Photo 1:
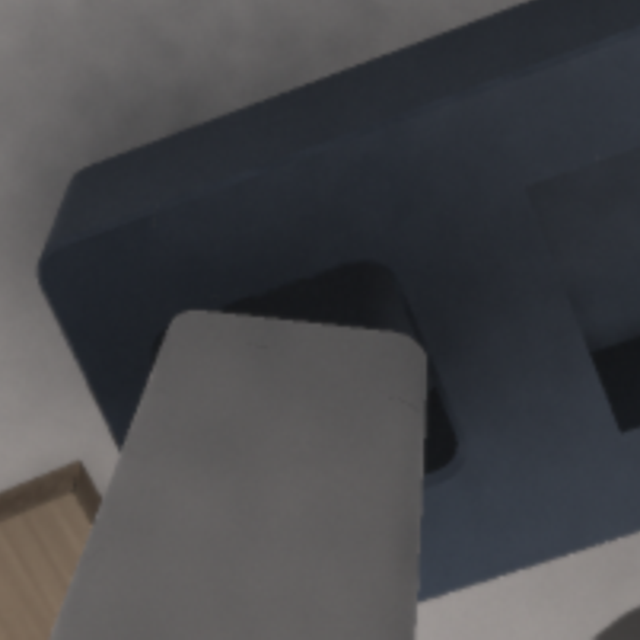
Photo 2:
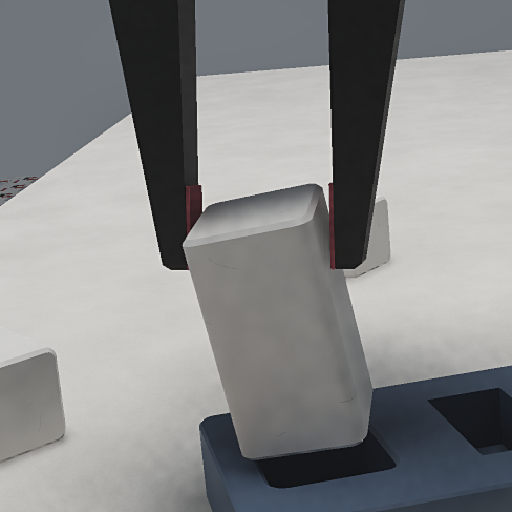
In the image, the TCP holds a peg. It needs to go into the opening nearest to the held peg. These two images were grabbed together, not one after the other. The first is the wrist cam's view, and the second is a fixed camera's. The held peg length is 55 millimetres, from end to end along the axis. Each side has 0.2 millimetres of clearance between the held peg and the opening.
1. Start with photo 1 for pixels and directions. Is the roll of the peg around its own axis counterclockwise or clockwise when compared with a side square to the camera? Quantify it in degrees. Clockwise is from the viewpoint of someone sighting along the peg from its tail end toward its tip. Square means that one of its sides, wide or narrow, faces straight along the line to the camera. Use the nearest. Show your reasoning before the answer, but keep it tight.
Across its tip, its midline runs from [182, 410] to [413, 439]
Square to the camera, that would run from [183, 395] to [411, 455]
So it's rolled about 9° counterclockwise
=> counterclockwise, 9 deg

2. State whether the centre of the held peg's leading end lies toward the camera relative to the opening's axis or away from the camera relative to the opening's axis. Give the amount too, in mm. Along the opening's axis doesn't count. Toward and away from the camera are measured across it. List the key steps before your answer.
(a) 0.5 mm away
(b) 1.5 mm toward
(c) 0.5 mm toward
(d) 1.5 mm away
Photo 1: tip at [295, 424], opening at [309, 404]
Photo 2: tip at [310, 424], opening at [319, 449]
Let g be the gap along the axis, d the offset away from photo 1's camera, and s the offset to the right in photo 1
s ≈ -1.7 mm
In photo 1 it looks 2.2 mm out along the axis: 0.59 g + 0.81 d + 0.01 s = 2.2
In photo 2 it looks 6.0 mm out along the axis: 0.9 g - 0.43 d - 0.05 s = 6.0
Solving: g = 5.8 mm, d = -1.5 mm
=> b

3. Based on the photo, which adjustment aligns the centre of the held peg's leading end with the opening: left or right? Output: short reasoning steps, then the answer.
Tip at [295, 424], opening at [309, 404]
Gap along the axis ≈ 5.8 mm
Pushed straight in, it lands at [295, 393]
Its miss has a component of 14.2 px left
Scale that way ≈ 8.16 px/mm
Offset = 14.2 / 8.16 = 1.7 mm
=> right

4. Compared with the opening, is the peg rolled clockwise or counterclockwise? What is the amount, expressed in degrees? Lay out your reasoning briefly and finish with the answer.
Across its tip, its midline runs from [182, 410] to [413, 439]
Matched to the opening, that would run from [191, 448] to [406, 400]
So it's rolled about 22° clockwise
=> clockwise, 22 deg

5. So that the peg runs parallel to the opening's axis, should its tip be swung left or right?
left

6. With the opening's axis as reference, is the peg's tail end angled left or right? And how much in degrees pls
left, 9 deg

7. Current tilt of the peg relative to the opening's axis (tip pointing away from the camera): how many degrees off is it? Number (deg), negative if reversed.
-3

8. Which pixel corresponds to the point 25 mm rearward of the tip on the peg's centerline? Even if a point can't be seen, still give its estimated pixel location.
[260, 608]

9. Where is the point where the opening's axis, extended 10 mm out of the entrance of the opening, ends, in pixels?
[312, 460]

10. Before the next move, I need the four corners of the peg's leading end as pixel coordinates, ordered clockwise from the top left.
[179, 310], [417, 337], [410, 537], [184, 505]

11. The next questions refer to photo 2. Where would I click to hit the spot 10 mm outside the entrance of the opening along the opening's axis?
[315, 410]

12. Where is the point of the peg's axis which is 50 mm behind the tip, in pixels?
[258, 230]

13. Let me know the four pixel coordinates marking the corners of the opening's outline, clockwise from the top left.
[244, 435], [360, 415], [400, 465], [272, 488]

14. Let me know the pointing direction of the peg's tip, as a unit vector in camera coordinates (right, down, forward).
[0.26, 0.94, 0.24]

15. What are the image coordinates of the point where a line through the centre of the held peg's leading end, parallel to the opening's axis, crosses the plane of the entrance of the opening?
[312, 446]

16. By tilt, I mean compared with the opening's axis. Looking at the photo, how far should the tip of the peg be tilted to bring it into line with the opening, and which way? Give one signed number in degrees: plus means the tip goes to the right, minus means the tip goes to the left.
-9°

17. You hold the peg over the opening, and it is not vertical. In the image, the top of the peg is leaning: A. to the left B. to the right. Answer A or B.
A
